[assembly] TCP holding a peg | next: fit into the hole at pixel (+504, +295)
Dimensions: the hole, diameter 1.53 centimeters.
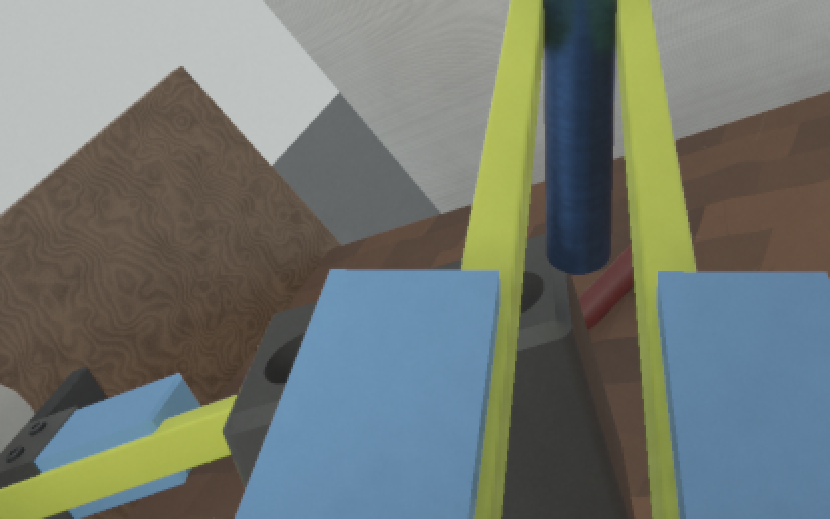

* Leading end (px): (578, 256)
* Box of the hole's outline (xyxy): [464, 270, 544, 323]
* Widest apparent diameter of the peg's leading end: 52 px
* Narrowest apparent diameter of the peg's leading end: 36 px
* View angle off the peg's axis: 50.0 degrees
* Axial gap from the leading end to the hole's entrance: 1.6 mm
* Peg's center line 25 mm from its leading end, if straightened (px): (543, 136)
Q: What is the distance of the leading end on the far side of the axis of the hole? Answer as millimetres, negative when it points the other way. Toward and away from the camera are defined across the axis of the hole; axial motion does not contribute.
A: +1.5
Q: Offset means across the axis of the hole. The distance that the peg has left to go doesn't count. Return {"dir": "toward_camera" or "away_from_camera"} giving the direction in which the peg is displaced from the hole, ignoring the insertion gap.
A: {"dir": "away_from_camera"}
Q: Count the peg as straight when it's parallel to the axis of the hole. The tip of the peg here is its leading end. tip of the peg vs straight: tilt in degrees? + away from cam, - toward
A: +12.0°
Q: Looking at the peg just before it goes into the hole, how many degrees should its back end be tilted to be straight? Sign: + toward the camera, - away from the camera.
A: -12.0°
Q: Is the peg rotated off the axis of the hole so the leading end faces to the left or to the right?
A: Left
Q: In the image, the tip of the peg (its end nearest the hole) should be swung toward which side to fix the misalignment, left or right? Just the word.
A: right
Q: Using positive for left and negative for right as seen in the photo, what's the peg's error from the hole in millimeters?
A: -15.2 mm
